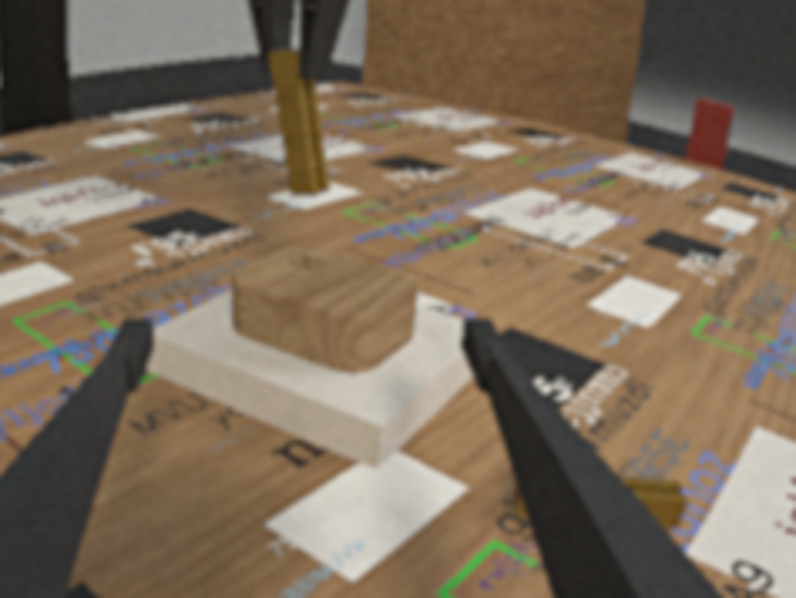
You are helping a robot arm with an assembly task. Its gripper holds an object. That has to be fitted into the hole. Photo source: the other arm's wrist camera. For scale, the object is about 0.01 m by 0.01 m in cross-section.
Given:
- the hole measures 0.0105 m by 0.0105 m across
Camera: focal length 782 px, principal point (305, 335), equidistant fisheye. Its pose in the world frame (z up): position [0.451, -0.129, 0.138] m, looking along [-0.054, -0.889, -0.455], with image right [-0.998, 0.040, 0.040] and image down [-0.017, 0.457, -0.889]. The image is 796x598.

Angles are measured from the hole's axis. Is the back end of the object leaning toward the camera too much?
No
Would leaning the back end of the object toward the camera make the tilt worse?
No
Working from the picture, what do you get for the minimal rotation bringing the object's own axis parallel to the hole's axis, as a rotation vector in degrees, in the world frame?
[-6, -10, 0]
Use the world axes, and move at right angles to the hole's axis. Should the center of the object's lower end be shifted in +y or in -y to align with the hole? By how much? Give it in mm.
Hard to tell from this view: somewhere between 10 mm -y and 4 mm +y. A closer look or another angle would help.
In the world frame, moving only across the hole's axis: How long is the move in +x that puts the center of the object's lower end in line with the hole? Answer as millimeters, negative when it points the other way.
1
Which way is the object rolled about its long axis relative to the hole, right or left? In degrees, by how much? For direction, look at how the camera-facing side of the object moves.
Can't tell exactly from this view: probably between 32.0° left and 22.0° right. A closer look or another angle would help.
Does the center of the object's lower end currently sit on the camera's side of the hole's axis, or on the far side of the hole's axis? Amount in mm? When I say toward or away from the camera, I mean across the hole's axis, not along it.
Hard to tell from this view: probably between 12 mm to the camera's side and 2 mm to the far side. I'd look again from closer, or from another side.
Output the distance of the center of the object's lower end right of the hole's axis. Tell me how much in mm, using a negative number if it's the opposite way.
1
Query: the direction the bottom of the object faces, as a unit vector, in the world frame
[-0.18, 0.11, -0.98]
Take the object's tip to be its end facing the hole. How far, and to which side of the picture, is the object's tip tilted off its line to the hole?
10.4° to the right
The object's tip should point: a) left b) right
a
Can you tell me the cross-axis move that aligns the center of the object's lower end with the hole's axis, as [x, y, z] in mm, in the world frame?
[0.7, -0.7, 0.0]
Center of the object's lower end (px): (310, 193)
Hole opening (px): (305, 262)
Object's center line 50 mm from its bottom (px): (289, 49)
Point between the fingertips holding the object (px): (294, 75)
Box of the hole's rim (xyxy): [287, 254, 324, 270]
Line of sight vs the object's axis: 79.3°
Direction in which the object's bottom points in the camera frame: [0.14, 0.92, 0.36]
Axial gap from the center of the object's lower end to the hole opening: 26 mm
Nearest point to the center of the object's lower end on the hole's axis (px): (308, 193)
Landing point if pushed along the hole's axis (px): (307, 262)
